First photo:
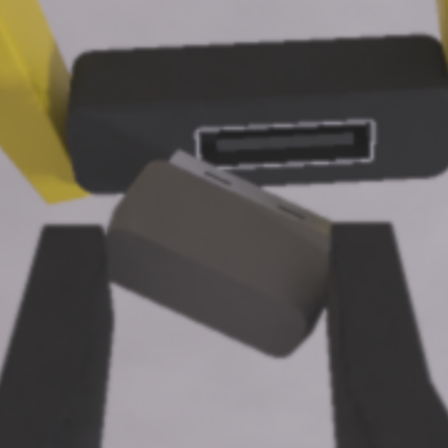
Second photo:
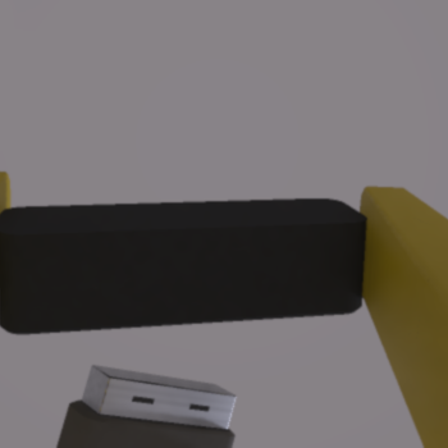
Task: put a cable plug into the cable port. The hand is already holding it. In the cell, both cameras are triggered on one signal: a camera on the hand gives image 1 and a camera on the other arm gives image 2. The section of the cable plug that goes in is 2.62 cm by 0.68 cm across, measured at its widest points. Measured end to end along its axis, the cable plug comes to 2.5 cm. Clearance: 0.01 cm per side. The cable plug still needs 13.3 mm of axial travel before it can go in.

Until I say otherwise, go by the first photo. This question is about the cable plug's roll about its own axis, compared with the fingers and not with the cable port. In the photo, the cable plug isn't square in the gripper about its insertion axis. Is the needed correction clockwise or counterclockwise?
Counterclockwise

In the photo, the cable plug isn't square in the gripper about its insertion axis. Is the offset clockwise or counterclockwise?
Clockwise

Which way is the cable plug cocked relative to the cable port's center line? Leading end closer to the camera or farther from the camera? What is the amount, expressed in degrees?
farther, 14 degrees

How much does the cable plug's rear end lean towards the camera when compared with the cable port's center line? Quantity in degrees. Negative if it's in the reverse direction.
+14

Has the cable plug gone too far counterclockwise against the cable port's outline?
No

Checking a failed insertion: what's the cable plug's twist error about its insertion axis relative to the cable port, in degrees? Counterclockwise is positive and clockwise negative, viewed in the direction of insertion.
-20°

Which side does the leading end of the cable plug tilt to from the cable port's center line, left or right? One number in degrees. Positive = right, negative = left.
+17

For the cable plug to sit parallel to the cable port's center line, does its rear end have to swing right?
yes
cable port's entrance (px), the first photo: x=285, y=145
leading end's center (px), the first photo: x=251, y=205
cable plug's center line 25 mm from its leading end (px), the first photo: x=201, y=292
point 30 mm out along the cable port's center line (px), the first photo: x=300, y=279
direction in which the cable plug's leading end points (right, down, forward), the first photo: [0.26, -0.52, 0.82]
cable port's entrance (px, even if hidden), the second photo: x=202, y=305
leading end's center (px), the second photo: x=166, y=380
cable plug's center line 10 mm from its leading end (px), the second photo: x=150, y=438
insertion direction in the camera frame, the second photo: [0.03, -0.99, -0.16]
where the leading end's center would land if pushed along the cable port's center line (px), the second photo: x=167, y=306
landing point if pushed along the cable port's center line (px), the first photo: x=247, y=149
